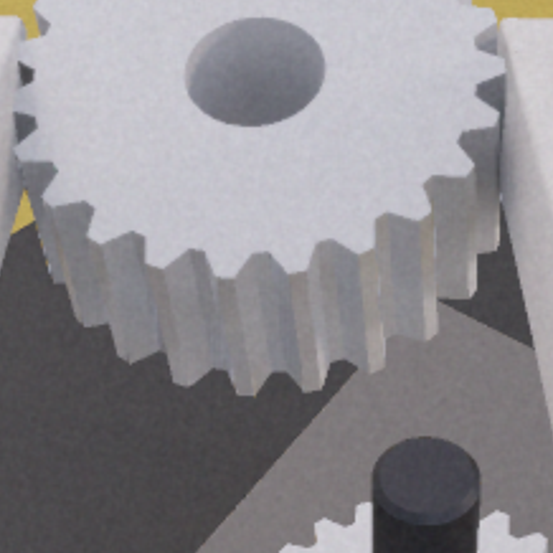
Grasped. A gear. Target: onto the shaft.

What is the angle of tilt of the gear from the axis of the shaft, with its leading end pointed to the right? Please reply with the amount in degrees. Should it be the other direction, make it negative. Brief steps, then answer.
Leading end at (272, 196)
10 mm back along its center line: (262, 124)
If it were straight, that would be at (268, 112)
The difference has a component of 6.1 px to the left
At about 12.25 px/mm, that's 6.1 / 12.25 = 0.5 mm
Its back end leans asin(0.5 / 10) = 3° that way, so its leading end points to the right
Final answer: 3
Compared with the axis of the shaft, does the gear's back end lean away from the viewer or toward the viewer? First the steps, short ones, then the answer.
Leading end at (272, 196)
10 mm back along its center line: (262, 124)
If it were straight, that would be at (268, 112)
The difference has a component of 10.9 px toward the viewer
At about 8.53 px/mm, that's 10.9 / 8.53 = 1.3 mm
Its back end leans asin(1.3 / 10) = 7° that way, so its leading end points away from the viewer
Final answer: toward
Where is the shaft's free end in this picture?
(426, 475)
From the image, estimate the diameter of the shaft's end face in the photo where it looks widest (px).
94 px
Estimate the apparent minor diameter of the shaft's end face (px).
75 px
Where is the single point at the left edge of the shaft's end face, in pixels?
(379, 476)
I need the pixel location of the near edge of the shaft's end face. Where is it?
(427, 513)
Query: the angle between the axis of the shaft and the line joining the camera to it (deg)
37°
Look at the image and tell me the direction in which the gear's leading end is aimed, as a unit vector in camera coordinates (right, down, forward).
[0.04, 0.59, 0.80]
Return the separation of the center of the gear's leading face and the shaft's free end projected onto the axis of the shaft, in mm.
38.7 mm
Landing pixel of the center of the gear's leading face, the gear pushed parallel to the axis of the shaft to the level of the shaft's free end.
(285, 472)
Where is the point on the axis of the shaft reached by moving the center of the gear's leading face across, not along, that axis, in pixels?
(433, 200)
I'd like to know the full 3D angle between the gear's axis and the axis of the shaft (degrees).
8°
